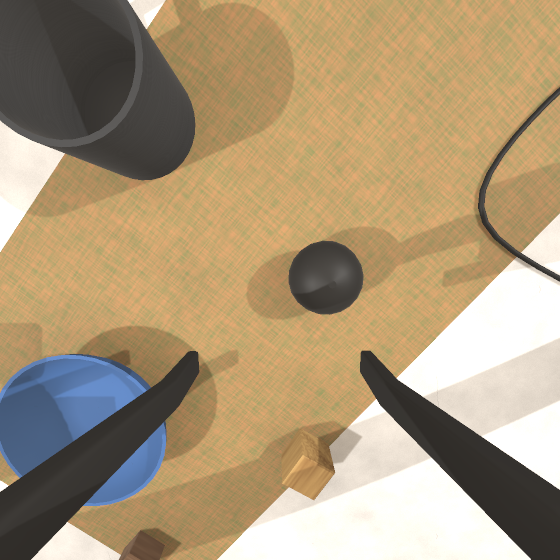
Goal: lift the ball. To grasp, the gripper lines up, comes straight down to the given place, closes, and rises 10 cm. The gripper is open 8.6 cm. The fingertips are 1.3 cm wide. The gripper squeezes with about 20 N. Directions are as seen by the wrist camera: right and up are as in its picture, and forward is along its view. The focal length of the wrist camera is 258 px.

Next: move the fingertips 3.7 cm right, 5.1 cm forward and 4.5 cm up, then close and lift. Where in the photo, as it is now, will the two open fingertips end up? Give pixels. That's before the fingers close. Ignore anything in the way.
(271, 278) and (388, 277)

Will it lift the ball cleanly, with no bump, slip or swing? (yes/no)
yes

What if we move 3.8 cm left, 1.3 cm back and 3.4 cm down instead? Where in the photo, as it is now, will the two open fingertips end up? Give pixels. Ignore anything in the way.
(111, 440) and (289, 439)

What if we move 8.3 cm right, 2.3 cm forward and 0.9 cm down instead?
(343, 364) and (481, 364)
